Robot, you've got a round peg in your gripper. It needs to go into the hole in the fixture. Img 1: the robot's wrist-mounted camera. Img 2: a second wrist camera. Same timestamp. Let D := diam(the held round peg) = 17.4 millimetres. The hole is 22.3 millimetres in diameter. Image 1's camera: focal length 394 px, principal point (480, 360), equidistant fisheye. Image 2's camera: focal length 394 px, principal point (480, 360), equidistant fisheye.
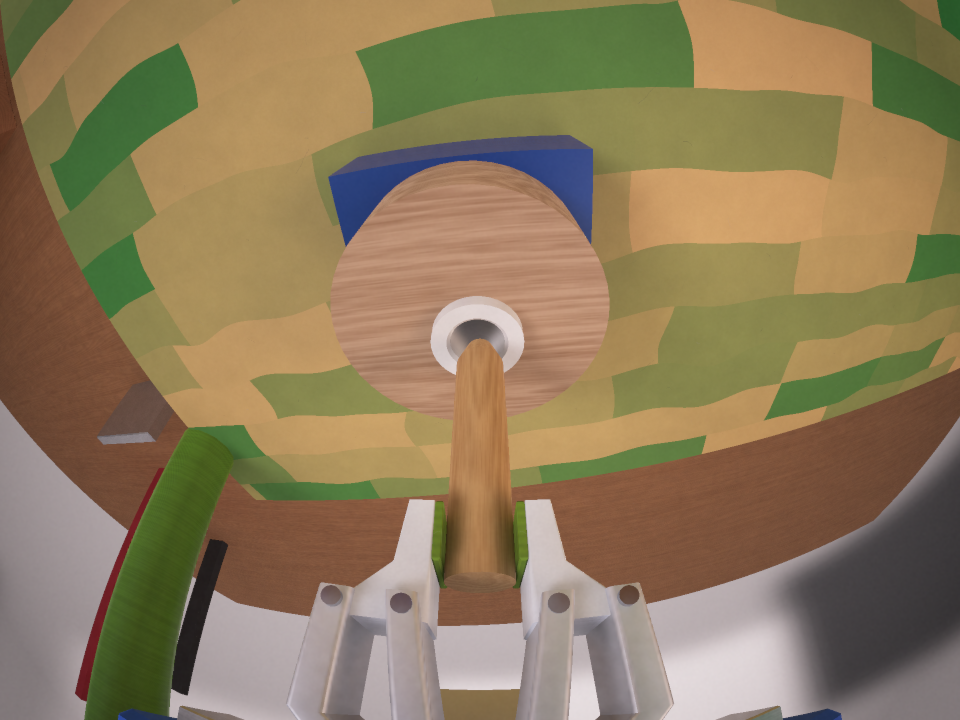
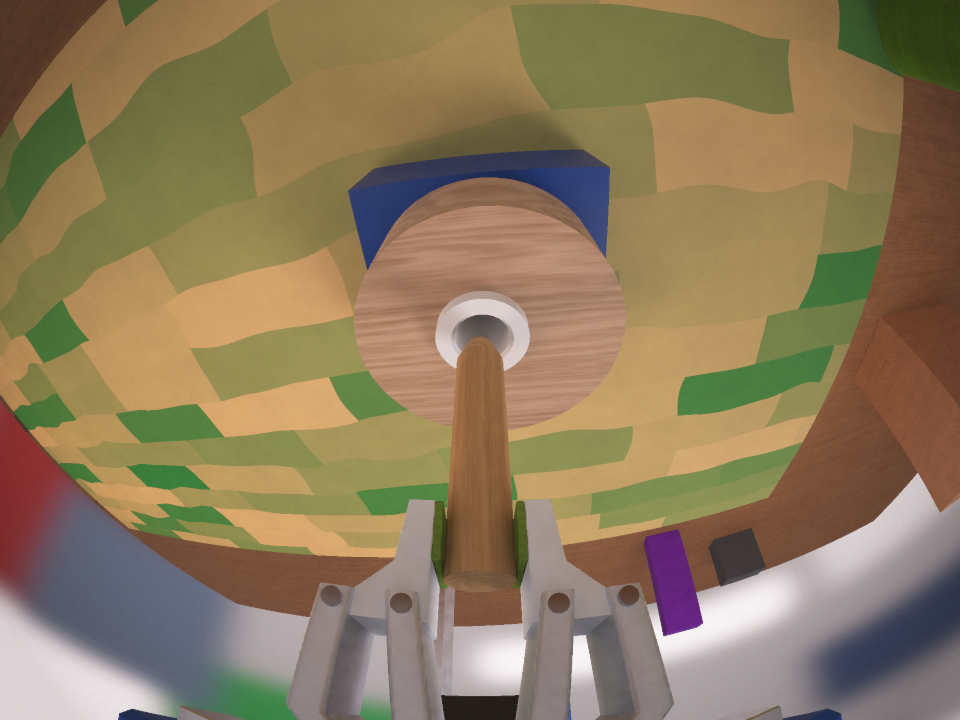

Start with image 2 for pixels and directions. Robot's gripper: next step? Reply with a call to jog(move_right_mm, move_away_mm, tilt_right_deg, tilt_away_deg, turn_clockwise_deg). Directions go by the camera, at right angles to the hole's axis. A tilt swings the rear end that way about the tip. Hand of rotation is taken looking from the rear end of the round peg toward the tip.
jog(1.0, -0.7, 0, 0, 0)

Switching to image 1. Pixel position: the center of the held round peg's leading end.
(480, 348)

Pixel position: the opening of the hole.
(477, 344)

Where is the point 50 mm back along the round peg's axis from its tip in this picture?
(480, 450)

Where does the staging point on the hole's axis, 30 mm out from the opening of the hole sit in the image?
(477, 396)

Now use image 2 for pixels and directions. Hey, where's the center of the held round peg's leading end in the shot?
(479, 347)

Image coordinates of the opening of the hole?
(482, 339)

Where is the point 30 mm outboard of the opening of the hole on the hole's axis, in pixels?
(483, 391)

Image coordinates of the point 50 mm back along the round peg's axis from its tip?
(479, 448)

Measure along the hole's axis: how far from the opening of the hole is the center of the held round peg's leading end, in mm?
3.9 mm

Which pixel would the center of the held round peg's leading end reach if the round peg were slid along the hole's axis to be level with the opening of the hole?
(479, 341)

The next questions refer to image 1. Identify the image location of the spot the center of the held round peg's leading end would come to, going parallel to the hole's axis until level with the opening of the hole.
(480, 343)

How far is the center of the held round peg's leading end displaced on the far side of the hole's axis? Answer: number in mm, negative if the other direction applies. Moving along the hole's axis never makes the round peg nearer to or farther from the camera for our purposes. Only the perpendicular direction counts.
-0.7

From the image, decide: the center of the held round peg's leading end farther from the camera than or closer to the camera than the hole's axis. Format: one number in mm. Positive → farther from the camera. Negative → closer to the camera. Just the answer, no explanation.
-0.7
